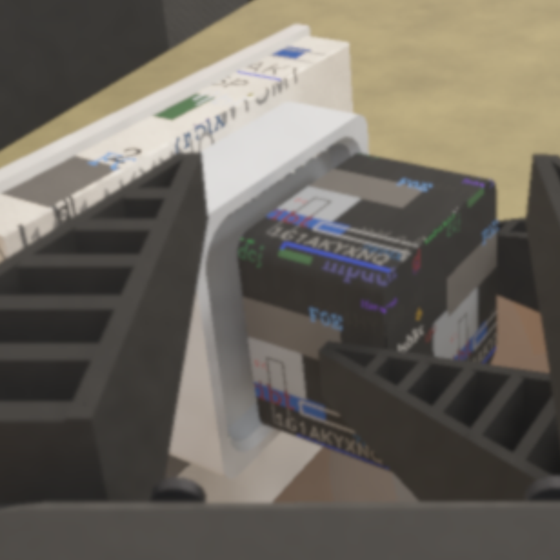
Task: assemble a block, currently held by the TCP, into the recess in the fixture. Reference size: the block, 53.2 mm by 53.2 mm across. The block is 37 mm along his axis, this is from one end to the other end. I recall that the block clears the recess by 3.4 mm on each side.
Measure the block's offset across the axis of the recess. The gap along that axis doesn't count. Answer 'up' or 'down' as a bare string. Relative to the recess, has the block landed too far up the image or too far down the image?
up
